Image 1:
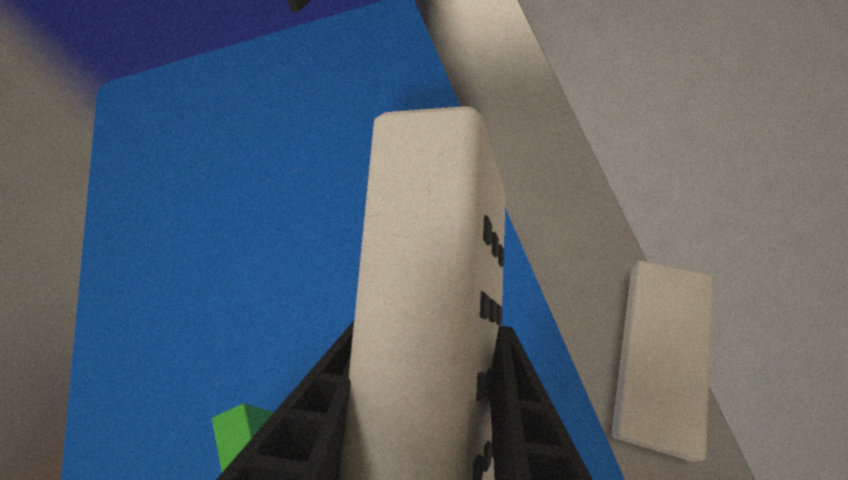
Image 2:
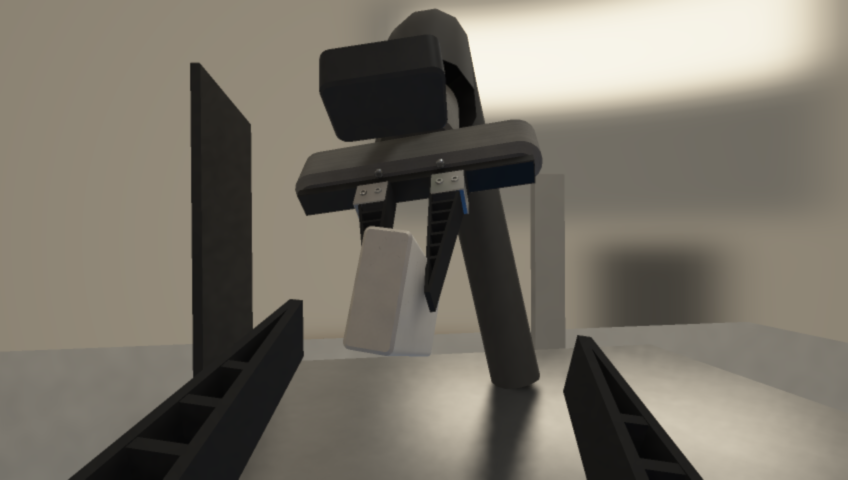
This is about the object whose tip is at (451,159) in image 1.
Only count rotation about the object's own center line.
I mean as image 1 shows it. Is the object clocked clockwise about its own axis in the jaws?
No

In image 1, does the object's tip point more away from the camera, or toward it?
Away

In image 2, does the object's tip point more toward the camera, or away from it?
Toward
